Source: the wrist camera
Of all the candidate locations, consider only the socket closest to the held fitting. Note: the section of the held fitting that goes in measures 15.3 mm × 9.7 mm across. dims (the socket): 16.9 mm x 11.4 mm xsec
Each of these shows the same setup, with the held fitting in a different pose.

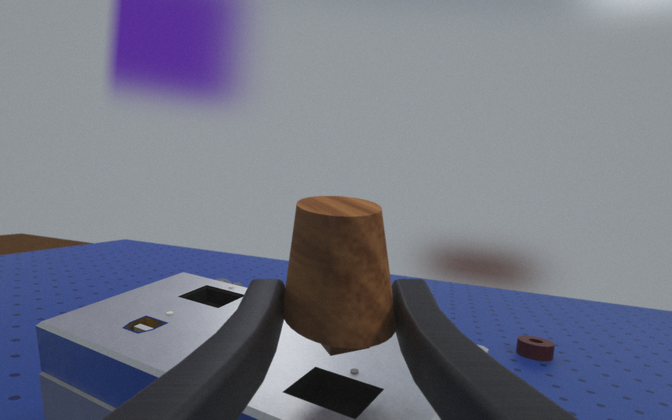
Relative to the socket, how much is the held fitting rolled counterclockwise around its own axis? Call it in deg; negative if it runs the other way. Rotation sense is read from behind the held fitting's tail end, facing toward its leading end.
-36

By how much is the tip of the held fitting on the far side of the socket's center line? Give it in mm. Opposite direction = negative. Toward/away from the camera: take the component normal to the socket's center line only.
+6
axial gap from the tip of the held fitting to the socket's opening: 9 mm

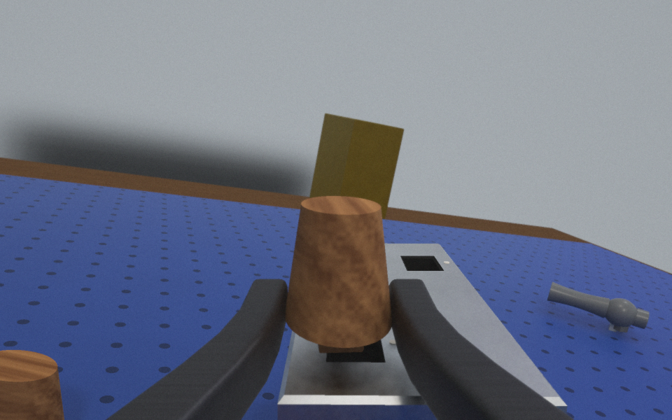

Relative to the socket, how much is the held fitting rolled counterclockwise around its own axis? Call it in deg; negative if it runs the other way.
+7

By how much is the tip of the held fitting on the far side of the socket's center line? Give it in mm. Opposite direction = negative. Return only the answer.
-3
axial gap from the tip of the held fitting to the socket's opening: 3 mm

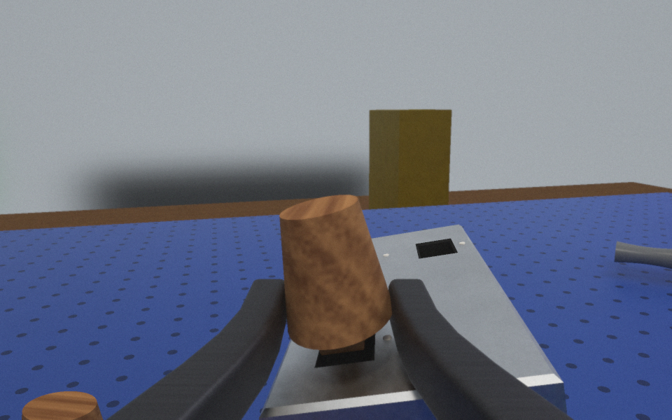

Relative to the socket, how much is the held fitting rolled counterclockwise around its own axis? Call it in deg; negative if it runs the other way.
0

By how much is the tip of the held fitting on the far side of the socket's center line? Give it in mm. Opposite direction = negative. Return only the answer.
0
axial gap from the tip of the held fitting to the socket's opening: 2 mm

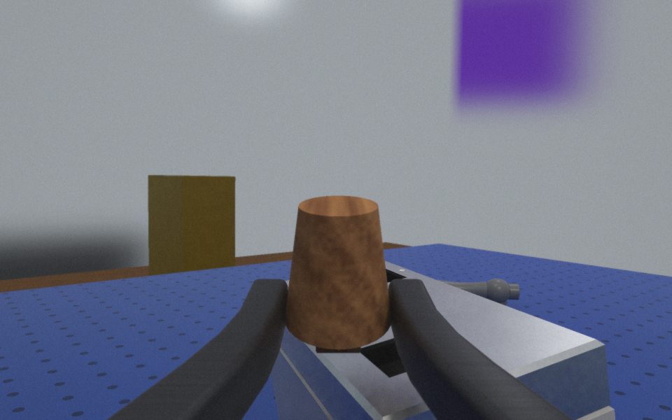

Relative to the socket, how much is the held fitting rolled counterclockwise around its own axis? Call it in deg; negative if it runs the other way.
-21

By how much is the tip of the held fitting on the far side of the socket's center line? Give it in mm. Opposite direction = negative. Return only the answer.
-4
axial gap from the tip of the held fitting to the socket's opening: 8 mm

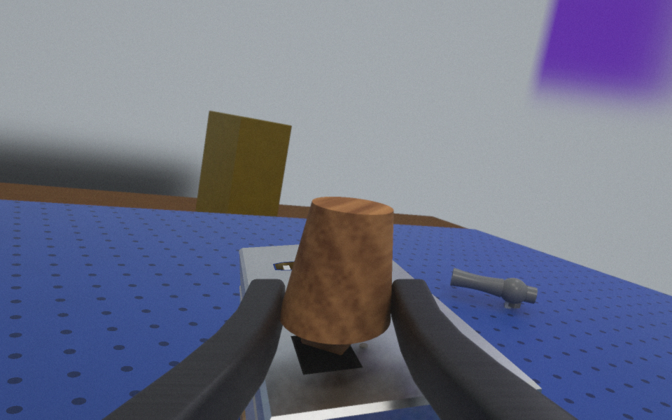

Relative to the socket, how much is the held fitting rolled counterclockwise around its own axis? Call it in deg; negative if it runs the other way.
-34

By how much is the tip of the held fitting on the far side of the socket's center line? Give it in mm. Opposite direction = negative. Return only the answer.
+1
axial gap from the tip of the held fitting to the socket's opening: 3 mm

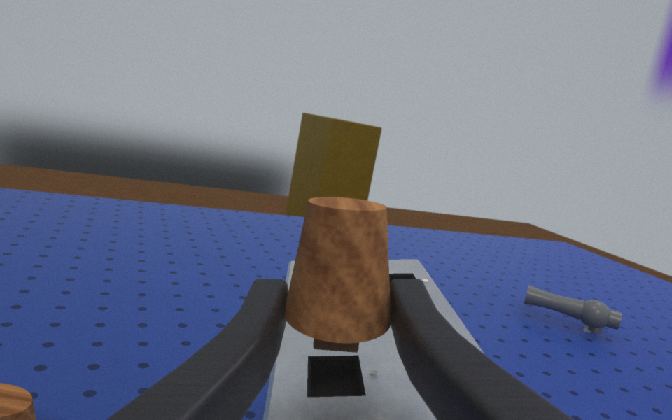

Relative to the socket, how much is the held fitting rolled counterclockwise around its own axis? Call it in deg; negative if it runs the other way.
-3

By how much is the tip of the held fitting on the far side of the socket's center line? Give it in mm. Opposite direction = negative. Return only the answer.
-3
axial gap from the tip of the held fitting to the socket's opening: 11 mm

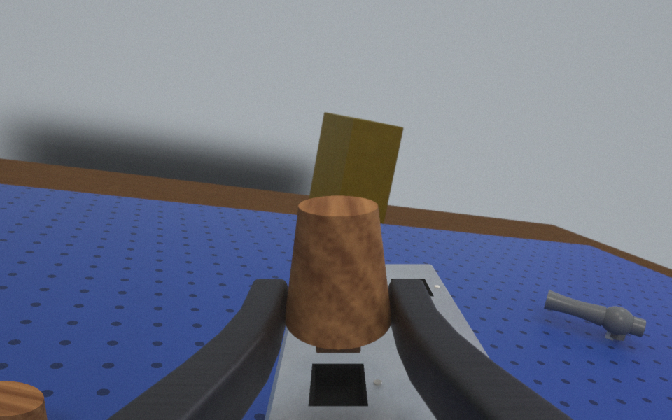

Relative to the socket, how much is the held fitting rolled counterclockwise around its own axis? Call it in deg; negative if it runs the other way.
0

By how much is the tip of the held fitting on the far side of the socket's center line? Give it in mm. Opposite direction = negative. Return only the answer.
0
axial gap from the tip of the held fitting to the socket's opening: 11 mm

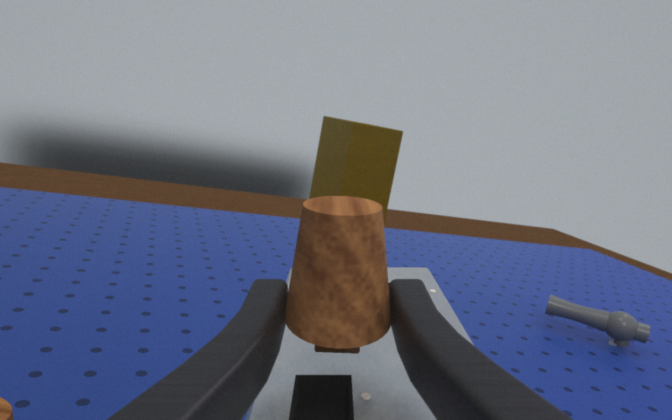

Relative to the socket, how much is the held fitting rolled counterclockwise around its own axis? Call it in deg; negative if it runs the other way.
0

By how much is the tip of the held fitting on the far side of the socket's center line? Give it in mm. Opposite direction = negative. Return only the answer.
+9
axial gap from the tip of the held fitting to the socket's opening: 9 mm
